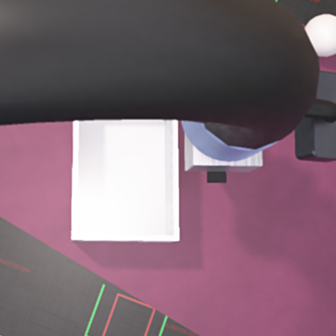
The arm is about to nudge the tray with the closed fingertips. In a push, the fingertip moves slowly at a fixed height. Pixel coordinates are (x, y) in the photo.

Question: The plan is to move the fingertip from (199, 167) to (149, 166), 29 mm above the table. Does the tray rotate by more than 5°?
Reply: No.
